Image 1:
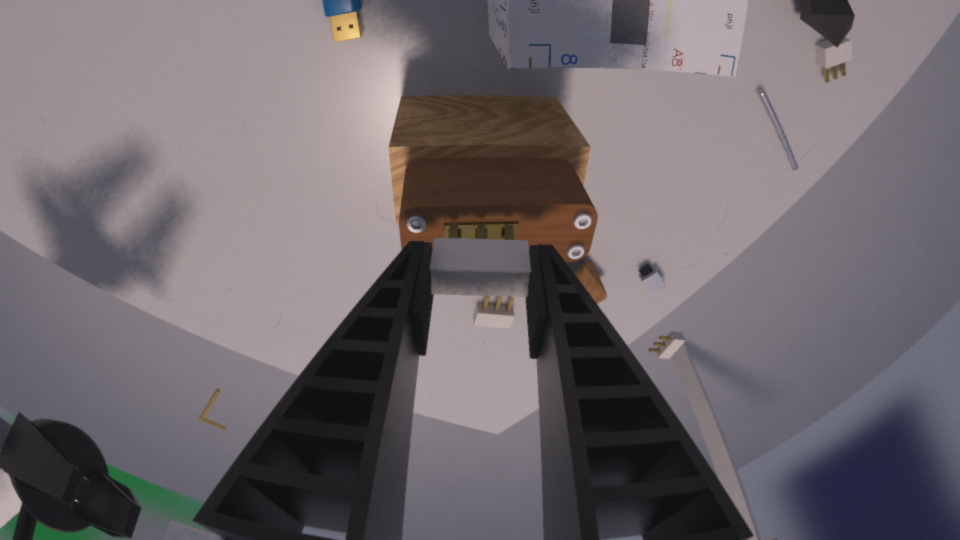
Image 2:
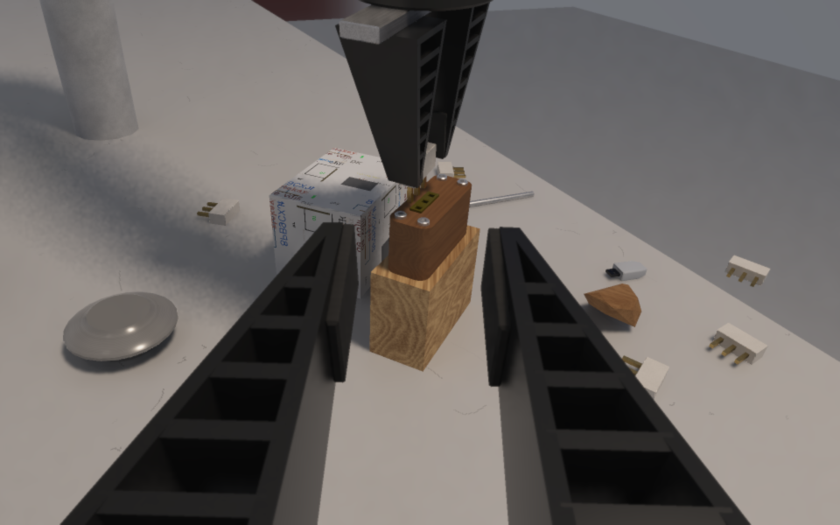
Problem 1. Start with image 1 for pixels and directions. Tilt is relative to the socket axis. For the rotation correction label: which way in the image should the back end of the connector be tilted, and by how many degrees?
Right, 6°

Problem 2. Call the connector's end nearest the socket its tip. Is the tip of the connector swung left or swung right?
It's swung right.

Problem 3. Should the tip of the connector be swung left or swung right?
It should be swung left.

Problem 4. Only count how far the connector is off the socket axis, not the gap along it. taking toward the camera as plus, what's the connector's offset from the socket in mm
+4.6 mm

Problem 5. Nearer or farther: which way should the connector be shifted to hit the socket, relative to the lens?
Farther
